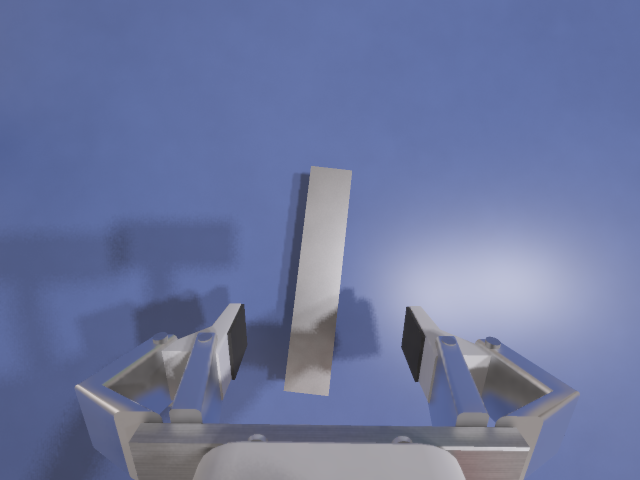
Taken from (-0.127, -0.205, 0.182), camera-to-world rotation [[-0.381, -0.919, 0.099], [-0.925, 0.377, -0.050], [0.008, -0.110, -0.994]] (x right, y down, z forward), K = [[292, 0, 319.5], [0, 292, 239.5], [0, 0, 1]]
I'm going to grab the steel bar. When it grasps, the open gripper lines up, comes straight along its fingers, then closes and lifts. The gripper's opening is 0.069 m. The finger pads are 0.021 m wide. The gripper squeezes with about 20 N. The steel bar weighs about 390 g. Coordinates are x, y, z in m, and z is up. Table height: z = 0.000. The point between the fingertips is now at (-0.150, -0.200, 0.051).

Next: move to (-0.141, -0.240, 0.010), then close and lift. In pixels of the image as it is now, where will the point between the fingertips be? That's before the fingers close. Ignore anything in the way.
(380, 272)

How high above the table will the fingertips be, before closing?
0.010 m

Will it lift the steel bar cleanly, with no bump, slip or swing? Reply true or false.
false

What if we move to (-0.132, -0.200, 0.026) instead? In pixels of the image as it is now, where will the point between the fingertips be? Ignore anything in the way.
(310, 284)

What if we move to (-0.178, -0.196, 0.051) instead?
(341, 391)
